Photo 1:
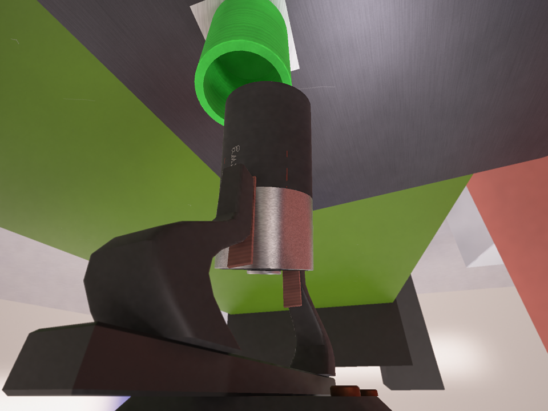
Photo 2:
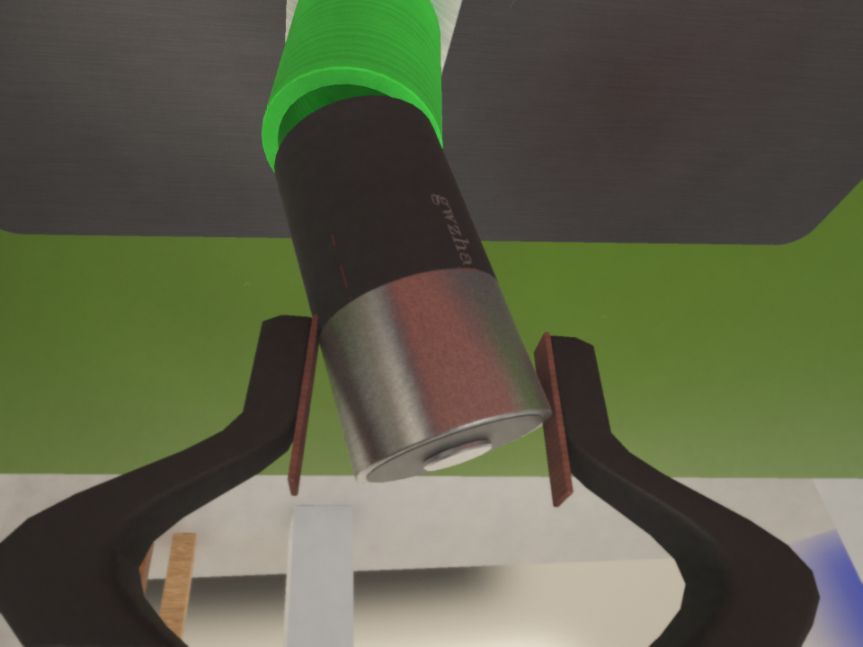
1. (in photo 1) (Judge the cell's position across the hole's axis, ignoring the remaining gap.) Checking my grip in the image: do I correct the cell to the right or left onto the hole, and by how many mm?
Left, 10.3 mm

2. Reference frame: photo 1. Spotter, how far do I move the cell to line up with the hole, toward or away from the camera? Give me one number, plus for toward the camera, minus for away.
-3.6 mm

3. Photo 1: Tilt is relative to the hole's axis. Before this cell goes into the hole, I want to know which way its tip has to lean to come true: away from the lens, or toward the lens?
Away from the lens

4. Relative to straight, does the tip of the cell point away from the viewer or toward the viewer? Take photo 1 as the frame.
toward
